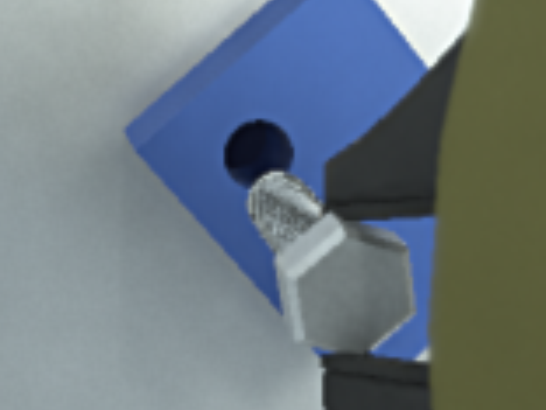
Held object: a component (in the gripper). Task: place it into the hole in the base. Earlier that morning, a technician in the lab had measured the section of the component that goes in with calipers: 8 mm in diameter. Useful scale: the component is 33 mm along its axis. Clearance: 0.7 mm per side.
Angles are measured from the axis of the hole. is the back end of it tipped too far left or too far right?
right
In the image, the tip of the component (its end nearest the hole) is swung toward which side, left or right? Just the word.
left
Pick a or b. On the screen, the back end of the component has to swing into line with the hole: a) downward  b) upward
b
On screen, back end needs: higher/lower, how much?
Higher, 6°
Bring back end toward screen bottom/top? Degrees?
Toward screen top, 6°
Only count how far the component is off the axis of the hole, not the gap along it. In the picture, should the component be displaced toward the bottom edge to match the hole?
No
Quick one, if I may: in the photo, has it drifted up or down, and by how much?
Down, 3.7 mm
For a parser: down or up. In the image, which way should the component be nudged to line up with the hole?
up
